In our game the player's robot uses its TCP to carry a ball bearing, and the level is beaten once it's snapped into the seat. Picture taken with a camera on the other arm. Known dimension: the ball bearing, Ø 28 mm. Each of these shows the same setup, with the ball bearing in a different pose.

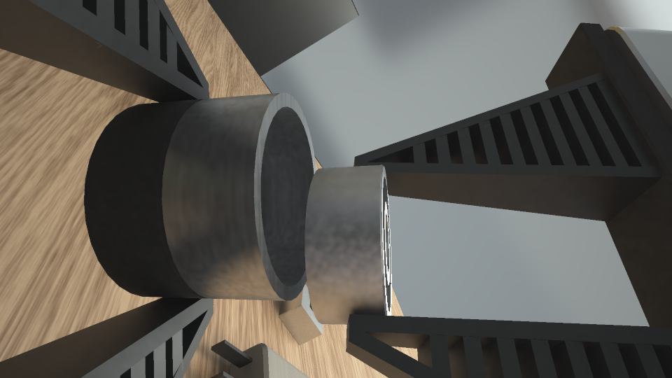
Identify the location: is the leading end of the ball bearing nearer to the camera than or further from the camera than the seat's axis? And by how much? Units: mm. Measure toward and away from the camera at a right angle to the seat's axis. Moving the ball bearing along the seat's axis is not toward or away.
further, 9.0 mm

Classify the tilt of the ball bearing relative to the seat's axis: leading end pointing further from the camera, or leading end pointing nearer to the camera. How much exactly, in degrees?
0 deg

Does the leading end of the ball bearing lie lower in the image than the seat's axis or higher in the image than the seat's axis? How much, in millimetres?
lower, 8.3 mm

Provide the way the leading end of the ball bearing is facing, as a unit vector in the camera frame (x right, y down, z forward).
[-0.98, 0.04, 0.18]

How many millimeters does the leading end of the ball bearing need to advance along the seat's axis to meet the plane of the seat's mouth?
3.0 mm

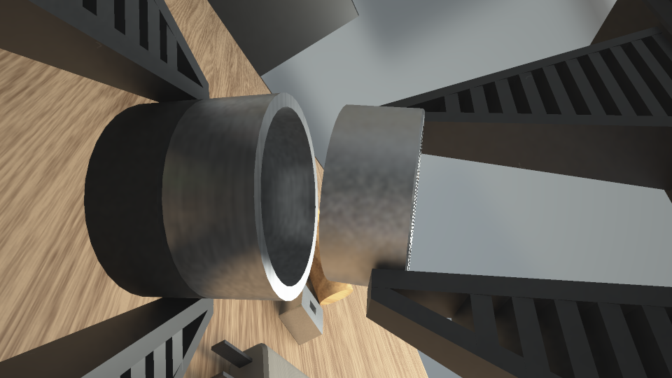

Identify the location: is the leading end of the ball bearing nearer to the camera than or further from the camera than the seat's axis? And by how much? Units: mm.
further, 0.3 mm

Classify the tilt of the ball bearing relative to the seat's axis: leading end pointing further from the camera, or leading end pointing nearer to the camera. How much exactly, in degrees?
further, 2 deg

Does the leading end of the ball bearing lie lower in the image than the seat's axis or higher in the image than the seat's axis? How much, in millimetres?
higher, 0.3 mm

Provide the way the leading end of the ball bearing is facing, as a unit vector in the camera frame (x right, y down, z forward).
[-0.97, -0.10, 0.22]

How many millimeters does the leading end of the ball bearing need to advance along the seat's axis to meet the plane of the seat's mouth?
8.1 mm

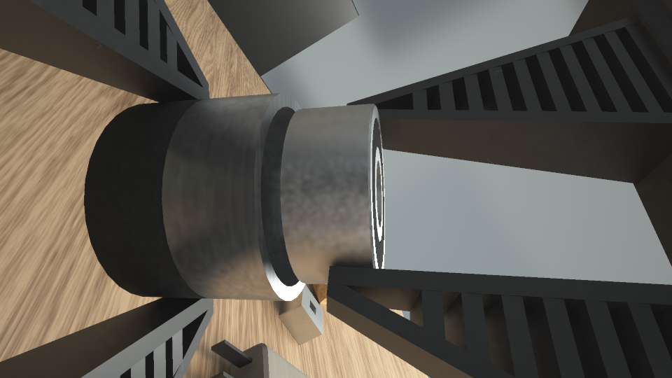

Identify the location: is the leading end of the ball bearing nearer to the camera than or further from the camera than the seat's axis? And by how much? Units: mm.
0.0 mm

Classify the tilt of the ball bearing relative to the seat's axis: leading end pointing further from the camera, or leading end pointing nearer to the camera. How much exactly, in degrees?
0 deg

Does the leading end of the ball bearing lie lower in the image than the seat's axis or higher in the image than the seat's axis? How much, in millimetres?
0.0 mm

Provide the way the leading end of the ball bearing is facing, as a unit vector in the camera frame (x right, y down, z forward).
[-0.98, 0.03, 0.19]

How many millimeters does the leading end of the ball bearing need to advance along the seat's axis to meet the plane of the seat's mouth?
2.4 mm

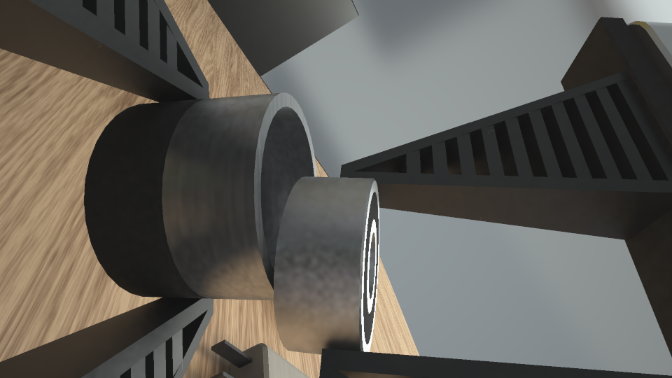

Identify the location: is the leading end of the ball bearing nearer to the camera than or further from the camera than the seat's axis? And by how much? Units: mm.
further, 1.9 mm

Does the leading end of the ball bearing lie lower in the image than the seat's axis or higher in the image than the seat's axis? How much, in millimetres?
lower, 10.6 mm

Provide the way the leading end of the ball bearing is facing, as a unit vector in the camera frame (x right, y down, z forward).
[-0.98, -0.03, 0.19]

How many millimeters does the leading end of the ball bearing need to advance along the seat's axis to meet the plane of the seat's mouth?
1.0 mm

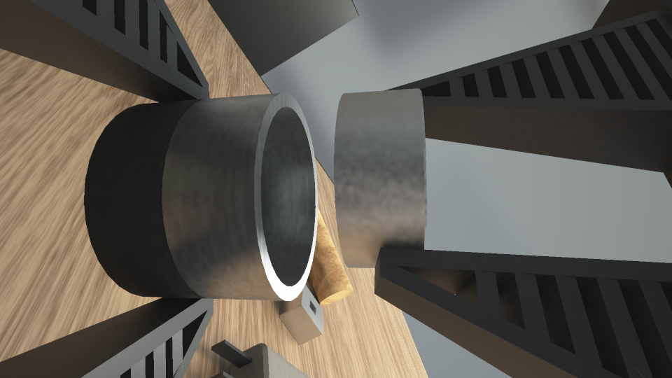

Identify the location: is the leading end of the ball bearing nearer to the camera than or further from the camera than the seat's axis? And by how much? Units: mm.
further, 1.4 mm

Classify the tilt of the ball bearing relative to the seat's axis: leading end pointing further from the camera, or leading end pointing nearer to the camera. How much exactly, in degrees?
nearer, 1 deg

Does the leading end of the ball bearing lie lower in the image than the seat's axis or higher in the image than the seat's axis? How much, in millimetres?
higher, 2.3 mm

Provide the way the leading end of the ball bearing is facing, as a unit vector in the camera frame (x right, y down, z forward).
[-0.98, 0.02, 0.18]

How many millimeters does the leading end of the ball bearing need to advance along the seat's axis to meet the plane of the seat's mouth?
9.1 mm

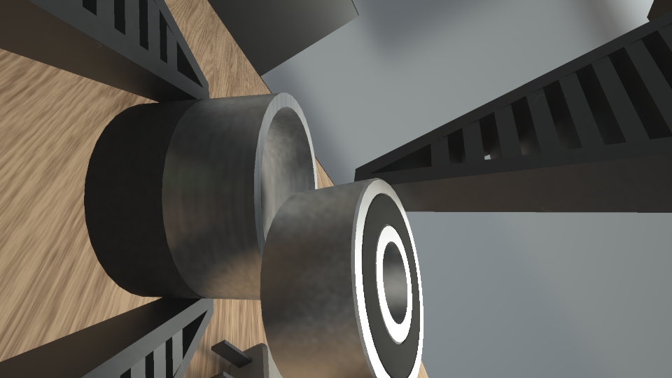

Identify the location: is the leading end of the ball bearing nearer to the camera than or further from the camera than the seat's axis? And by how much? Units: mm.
nearer, 5.1 mm

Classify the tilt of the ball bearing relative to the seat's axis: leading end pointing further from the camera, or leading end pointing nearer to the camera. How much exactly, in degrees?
further, 14 deg

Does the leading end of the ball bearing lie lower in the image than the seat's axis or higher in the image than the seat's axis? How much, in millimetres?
lower, 13.9 mm

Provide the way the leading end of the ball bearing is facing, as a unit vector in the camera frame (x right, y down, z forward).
[-0.90, 0.17, 0.41]

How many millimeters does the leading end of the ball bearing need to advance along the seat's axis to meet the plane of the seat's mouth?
5.5 mm

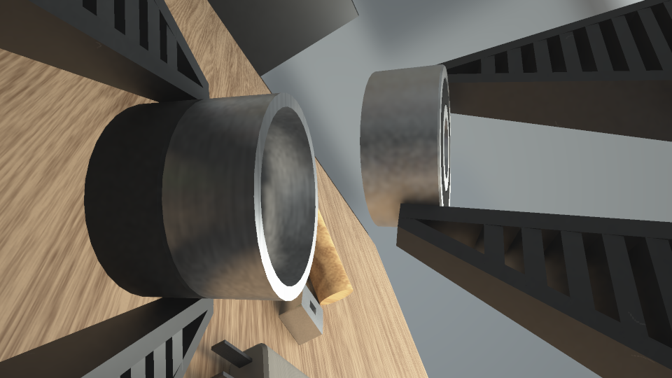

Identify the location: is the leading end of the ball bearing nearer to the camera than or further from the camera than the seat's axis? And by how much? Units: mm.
further, 10.4 mm

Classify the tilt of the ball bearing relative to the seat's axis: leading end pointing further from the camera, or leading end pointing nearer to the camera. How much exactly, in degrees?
further, 9 deg

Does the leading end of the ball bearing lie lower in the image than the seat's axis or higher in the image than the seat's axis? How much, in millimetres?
higher, 7.4 mm

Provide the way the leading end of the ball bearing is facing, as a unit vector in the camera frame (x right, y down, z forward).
[-0.94, 0.00, 0.34]

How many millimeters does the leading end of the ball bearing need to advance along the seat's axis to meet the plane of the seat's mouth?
13.8 mm

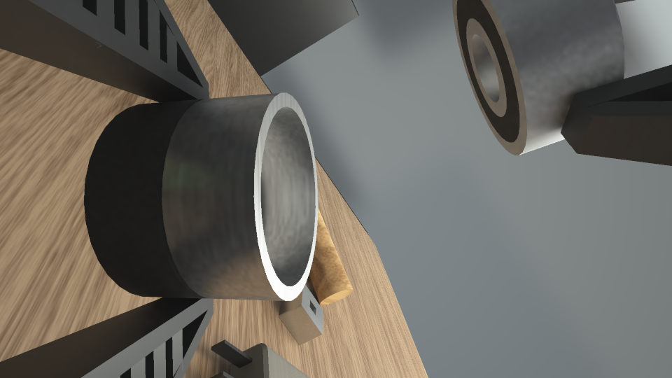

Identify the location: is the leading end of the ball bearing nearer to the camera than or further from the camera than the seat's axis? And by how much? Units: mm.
further, 3.4 mm

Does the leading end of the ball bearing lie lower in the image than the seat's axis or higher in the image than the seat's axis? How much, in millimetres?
higher, 18.3 mm

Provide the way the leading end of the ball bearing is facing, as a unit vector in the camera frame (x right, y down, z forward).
[-0.92, 0.34, 0.21]

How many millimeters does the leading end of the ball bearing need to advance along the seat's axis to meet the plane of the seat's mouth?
30.5 mm
